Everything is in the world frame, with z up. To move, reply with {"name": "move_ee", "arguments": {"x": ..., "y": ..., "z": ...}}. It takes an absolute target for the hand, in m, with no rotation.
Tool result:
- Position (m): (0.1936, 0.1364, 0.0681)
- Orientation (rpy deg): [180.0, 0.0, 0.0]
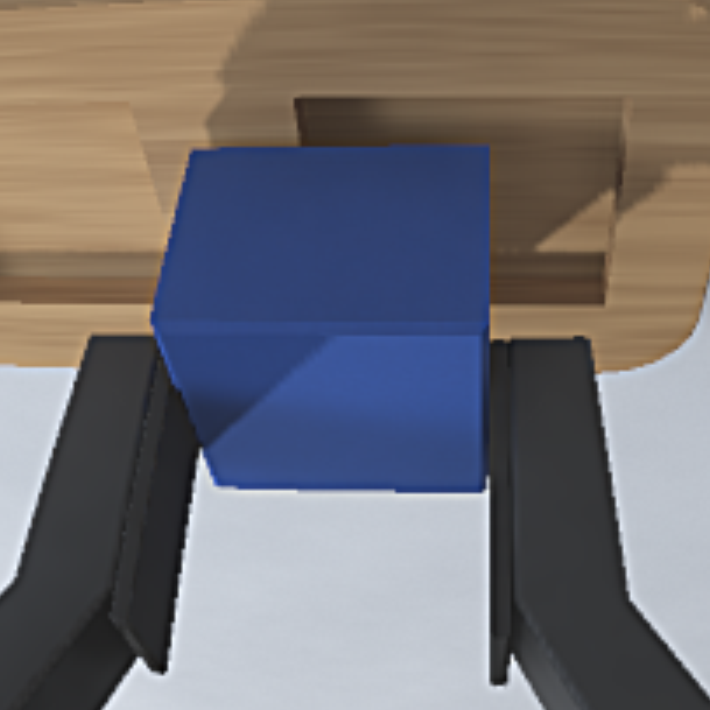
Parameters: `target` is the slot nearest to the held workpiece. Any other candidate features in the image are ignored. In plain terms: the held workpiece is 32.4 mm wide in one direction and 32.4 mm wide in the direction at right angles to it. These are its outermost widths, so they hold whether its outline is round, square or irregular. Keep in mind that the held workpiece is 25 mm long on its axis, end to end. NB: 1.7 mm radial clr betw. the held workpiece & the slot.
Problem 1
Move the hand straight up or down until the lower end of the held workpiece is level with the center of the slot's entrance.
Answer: {"name": "move_ee", "arguments": {"x": 0.1936, "y": 0.1364, "z": 0.0669}}
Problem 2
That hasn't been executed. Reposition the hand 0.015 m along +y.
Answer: {"name": "move_ee", "arguments": {"x": 0.1936, "y": 0.1514, "z": 0.0681}}
